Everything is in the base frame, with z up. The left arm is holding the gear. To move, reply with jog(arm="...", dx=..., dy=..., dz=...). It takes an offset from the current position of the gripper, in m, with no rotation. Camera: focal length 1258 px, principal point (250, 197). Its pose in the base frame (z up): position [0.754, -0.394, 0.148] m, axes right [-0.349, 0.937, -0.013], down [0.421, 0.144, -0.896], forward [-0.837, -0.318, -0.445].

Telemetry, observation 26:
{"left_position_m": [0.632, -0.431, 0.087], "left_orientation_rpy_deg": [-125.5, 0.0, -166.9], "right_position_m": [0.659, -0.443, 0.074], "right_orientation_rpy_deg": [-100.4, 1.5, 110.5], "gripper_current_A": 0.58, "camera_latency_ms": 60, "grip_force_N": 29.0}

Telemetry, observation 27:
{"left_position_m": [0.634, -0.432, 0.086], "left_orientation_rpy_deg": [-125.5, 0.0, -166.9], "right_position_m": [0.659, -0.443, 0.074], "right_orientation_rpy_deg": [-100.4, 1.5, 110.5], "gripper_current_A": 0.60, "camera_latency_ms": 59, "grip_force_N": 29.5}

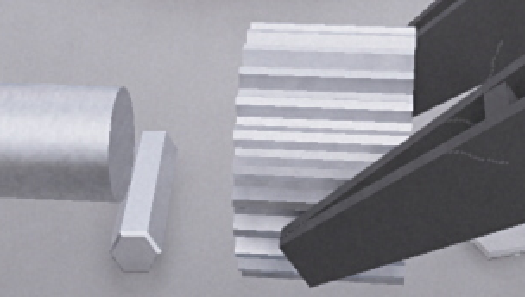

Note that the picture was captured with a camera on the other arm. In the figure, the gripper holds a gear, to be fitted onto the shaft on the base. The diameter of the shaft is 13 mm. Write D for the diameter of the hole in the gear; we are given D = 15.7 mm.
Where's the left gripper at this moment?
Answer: [0.634, -0.432, 0.086]
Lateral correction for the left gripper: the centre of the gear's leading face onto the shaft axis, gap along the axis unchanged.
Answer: jog(arm="left", dx=0.000, dy=0.000, dz=0.000)
